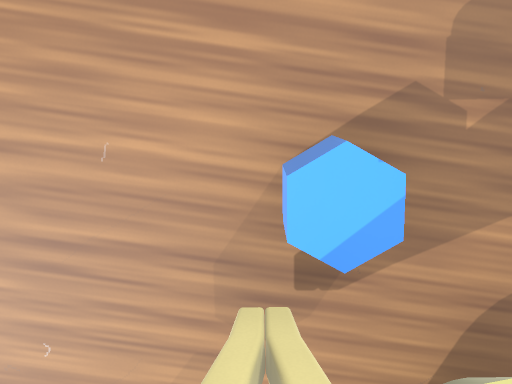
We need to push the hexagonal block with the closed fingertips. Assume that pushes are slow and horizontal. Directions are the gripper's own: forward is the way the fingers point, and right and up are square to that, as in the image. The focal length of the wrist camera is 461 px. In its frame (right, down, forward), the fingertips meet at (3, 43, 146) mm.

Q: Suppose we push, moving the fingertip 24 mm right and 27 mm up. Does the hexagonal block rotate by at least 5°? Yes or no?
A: Yes

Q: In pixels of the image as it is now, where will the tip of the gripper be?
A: (341, 243)

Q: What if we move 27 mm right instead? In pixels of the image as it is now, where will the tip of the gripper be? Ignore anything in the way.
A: (350, 326)

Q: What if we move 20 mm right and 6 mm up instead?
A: (327, 308)
